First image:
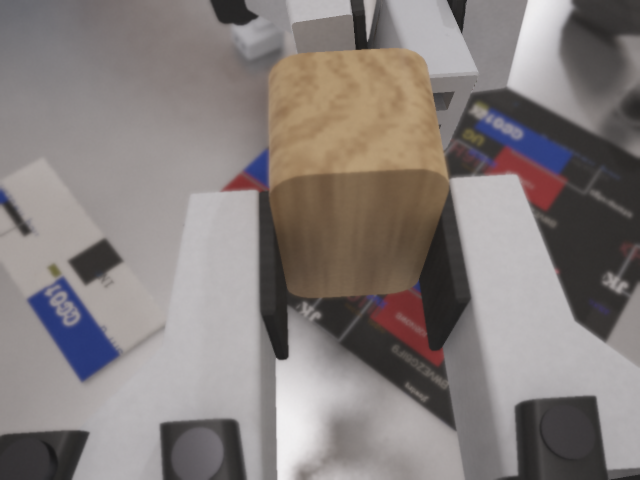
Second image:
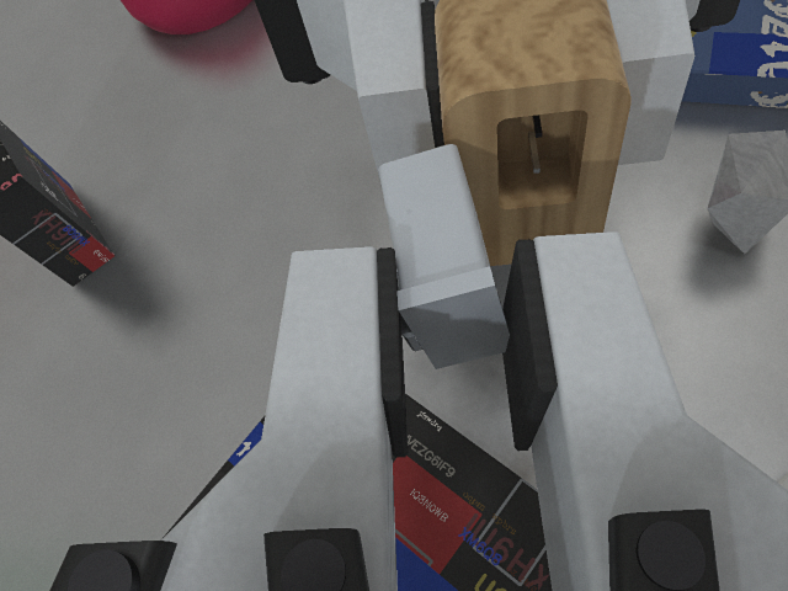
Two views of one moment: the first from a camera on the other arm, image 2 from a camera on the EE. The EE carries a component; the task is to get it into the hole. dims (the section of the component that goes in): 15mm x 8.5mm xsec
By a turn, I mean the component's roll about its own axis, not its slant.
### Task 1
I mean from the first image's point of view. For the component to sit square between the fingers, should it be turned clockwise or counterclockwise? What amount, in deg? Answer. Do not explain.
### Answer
Counterclockwise, 12°
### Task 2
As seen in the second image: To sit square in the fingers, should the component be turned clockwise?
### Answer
Yes
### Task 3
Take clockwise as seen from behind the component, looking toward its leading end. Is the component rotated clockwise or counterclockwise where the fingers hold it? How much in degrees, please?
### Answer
Counterclockwise, 12°
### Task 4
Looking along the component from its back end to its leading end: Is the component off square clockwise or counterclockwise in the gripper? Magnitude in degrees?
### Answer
Counterclockwise, 12°
